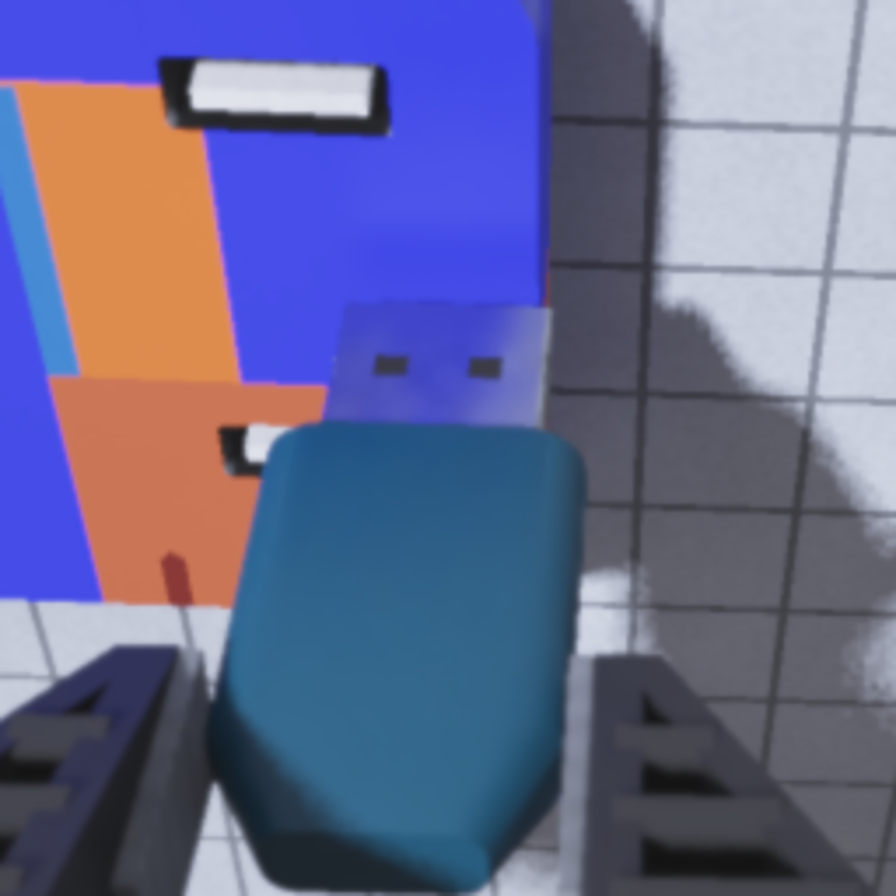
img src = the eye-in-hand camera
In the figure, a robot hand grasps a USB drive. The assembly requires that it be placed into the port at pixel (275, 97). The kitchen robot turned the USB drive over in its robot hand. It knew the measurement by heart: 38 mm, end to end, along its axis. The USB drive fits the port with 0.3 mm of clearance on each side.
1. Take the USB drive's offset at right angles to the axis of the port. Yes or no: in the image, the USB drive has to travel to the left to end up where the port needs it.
Yes

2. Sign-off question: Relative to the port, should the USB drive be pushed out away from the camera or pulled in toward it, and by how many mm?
In toward the camera, 12.1 mm

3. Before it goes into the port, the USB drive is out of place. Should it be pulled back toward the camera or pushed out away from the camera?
Pulled back

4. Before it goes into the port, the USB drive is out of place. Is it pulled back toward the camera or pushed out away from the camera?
Pushed out

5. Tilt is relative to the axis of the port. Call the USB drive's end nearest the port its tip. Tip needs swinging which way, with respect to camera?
Toward the camera.
